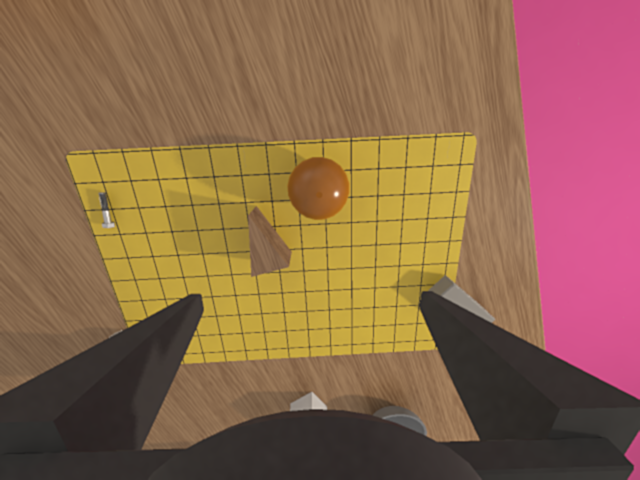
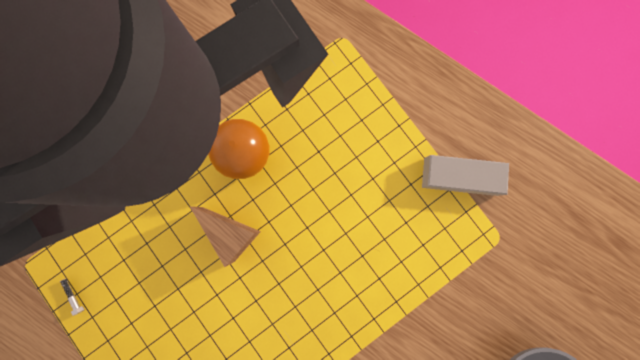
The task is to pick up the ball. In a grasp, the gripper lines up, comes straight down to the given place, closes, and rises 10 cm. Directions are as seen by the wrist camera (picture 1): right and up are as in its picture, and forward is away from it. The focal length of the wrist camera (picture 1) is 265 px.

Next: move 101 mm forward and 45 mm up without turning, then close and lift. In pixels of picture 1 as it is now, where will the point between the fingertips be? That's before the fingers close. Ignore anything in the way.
(316, 218)

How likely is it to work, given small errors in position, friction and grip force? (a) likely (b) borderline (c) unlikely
c

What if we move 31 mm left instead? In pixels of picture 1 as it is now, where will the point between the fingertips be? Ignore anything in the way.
(244, 300)

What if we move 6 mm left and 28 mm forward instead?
(304, 288)

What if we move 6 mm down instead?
(312, 314)

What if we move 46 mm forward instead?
(314, 283)
